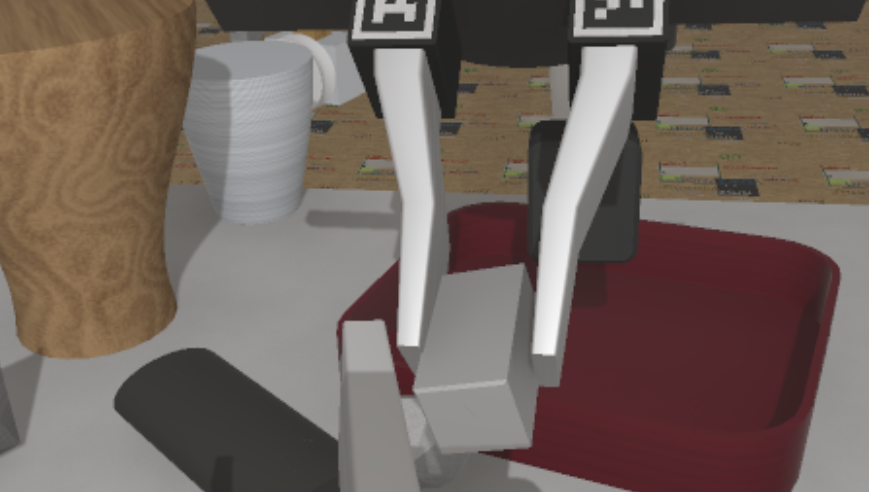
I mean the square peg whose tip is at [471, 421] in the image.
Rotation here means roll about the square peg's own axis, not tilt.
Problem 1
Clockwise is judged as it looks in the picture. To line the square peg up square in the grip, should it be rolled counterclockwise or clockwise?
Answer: Clockwise
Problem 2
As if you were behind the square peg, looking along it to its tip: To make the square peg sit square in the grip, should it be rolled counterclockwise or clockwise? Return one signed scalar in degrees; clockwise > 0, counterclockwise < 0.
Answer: -14
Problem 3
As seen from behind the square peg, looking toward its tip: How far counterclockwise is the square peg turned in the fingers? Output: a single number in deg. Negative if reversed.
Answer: -14
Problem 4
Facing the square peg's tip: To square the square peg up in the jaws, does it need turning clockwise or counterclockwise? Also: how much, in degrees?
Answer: Clockwise, 14°
